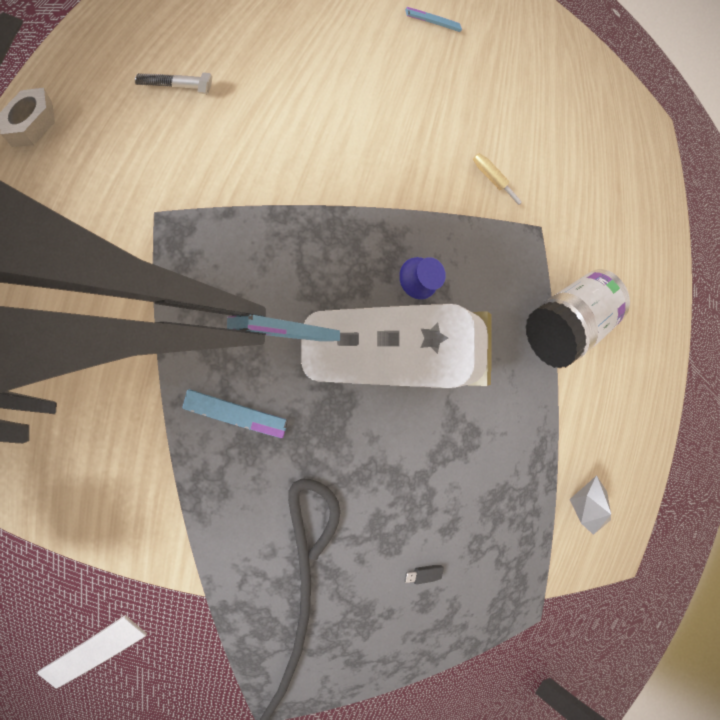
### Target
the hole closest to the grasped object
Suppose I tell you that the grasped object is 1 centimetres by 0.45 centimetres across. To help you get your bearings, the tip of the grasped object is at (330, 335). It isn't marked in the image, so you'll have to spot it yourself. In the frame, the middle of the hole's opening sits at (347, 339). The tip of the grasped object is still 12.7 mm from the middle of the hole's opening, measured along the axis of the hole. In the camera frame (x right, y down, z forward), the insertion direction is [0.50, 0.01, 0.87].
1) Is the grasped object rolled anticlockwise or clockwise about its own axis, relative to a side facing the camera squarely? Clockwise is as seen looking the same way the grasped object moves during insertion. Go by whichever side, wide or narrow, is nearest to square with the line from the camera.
anticlockwise
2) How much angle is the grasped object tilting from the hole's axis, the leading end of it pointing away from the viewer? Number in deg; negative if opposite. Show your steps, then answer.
Leading end at (330, 335)
50 mm back along its center line: (245, 323)
If it were straight, that would be at (237, 325)
The difference has a component of 7.5 px toward the viewer
At about 2.16 px/mm, that's 7.5 / 2.16 = 3.5 mm
Its rear end leans asin(3.5 / 50) = 4° that way, so its leading end points away from the viewer
=> 4
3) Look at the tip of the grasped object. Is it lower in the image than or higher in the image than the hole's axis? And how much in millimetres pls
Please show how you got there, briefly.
Leading end at (330, 335), hole at (347, 339)
Gap along the axis ≈ 12.7 mm
Pushed straight in, it lands at (346, 337)
Its miss has a component of 1.1 px toward the top of the picture
Scale that way ≈ 2.28 px/mm
Offset = 1.1 / 2.28 = 0.5 mm
=> higher, 0.5 mm
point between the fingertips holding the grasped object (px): (260, 326)
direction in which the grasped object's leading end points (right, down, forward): [0.44, 0.02, 0.90]
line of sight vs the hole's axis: 32 degrees
